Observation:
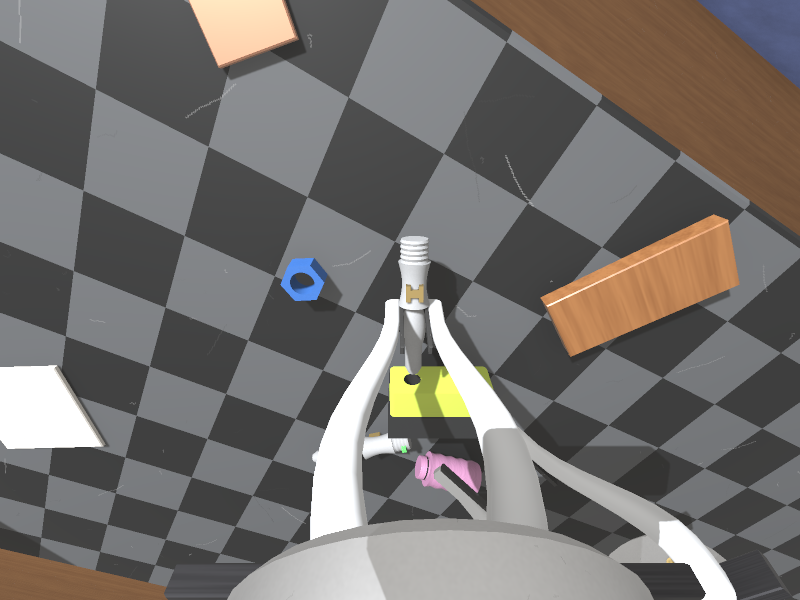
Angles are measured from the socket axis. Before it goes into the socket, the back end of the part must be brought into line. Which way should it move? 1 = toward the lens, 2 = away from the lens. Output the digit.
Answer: 1
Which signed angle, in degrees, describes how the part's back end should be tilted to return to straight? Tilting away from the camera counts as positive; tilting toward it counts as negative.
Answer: -8°
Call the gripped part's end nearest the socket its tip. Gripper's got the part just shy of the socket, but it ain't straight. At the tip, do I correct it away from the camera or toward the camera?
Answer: Away
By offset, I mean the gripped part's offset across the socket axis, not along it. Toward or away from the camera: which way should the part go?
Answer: Away from the camera
